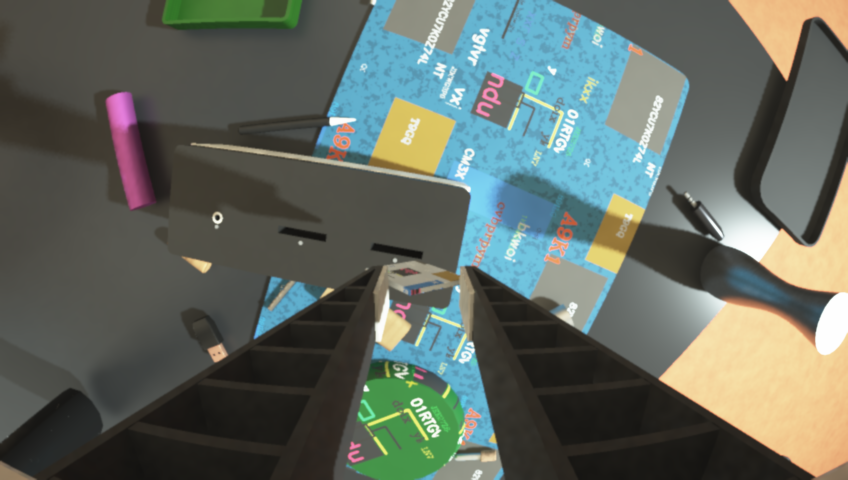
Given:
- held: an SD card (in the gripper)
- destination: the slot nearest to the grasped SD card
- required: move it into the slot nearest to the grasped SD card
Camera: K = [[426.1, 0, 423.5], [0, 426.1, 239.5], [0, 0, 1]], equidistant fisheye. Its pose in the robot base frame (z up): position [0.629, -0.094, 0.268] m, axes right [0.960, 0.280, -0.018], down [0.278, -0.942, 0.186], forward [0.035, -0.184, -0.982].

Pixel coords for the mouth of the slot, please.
[396, 250]
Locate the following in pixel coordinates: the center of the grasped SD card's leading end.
[392, 266]
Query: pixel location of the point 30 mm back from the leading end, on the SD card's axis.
[436, 285]
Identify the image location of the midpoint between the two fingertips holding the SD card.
[424, 286]
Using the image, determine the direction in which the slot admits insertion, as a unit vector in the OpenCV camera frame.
[0.02, -0.19, 0.98]
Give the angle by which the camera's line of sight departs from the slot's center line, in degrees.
13.1°
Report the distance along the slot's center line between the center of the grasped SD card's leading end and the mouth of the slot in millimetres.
Can't tell exactly from nearly end-on: about 23 to 45 mm. A look from the side would settle it.
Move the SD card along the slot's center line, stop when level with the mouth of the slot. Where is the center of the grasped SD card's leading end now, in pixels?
[399, 247]
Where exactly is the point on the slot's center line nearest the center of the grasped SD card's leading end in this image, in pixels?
[388, 271]
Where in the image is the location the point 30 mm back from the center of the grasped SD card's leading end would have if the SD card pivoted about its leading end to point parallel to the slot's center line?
[384, 289]
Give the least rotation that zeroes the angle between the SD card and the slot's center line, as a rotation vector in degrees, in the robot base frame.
[10, -34, 0]
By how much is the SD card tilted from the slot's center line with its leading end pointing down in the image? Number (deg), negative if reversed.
-0.3
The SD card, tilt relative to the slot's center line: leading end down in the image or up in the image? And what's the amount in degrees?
up, 0.3°
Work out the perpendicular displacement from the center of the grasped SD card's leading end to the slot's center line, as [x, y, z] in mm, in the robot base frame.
[-0.8, -2.1, 0.0]
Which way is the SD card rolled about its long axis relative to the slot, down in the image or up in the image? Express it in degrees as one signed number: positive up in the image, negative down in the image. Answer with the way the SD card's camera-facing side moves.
-10.5
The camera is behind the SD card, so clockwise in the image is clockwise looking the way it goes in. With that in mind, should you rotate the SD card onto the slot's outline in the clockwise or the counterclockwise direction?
Rotate it in the clockwise direction.
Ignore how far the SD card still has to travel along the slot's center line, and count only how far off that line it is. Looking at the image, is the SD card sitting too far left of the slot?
No
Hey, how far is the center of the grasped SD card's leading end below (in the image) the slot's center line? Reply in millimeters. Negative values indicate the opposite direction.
-1.8
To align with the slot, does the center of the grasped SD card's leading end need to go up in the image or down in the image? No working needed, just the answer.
down
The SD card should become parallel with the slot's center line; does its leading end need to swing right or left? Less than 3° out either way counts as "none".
right
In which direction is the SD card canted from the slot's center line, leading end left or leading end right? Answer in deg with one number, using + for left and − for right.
35.7
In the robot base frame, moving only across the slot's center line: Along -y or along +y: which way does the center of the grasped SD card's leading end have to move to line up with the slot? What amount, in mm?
-y, 2.1 mm
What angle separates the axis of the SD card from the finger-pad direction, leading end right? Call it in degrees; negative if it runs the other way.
-34.7
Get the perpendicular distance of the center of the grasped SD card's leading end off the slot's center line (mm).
2.2 mm
